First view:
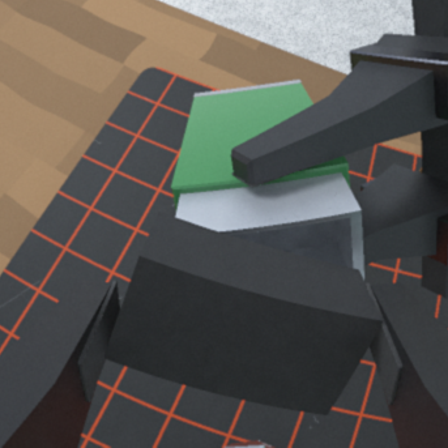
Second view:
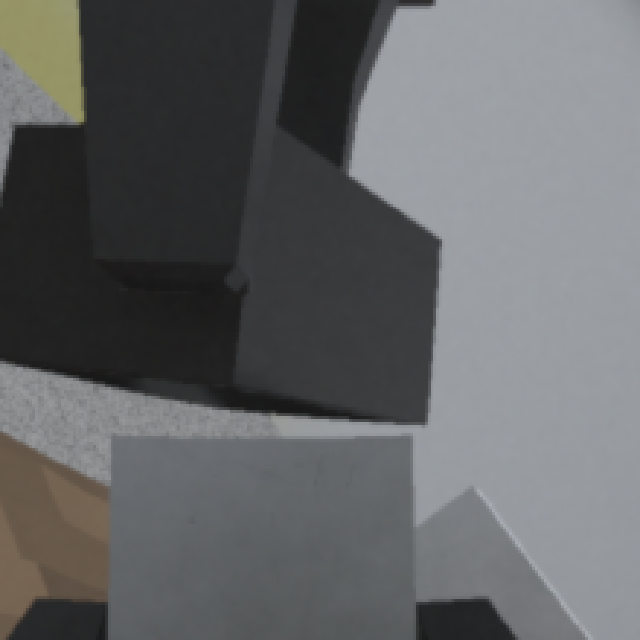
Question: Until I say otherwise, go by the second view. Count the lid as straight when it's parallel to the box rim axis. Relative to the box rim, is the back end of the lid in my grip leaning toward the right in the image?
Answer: Yes
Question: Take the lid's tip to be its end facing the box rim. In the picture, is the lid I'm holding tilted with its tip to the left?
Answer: Yes
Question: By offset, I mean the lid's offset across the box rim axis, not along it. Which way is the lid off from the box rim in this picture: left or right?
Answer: left
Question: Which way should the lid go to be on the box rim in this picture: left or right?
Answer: right
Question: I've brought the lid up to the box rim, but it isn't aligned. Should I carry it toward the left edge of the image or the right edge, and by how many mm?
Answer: The right edge, 3 mm
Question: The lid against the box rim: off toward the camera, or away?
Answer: away
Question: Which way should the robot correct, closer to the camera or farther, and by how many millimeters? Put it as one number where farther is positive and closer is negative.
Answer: -8 mm
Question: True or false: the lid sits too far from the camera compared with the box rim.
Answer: True
